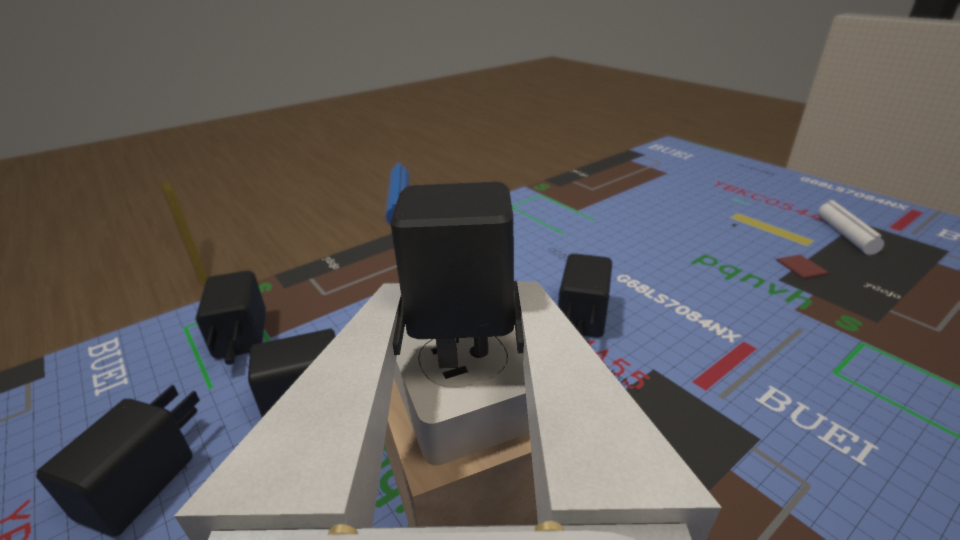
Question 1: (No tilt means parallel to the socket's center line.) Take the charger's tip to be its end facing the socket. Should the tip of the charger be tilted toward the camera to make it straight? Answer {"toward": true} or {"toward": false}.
{"toward": false}

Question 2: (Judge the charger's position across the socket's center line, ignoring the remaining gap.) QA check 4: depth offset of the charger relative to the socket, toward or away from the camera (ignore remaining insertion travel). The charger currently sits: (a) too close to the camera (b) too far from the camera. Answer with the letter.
a

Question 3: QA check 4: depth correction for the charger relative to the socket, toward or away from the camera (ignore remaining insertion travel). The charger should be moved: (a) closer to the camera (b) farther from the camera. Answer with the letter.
b

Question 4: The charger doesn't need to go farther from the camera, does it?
Yes, it does.

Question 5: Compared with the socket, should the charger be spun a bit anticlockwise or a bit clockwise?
anticlockwise

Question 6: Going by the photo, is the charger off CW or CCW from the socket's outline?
It's off 22° CW.

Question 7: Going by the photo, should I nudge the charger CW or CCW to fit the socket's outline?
Nudge it 22° CCW.
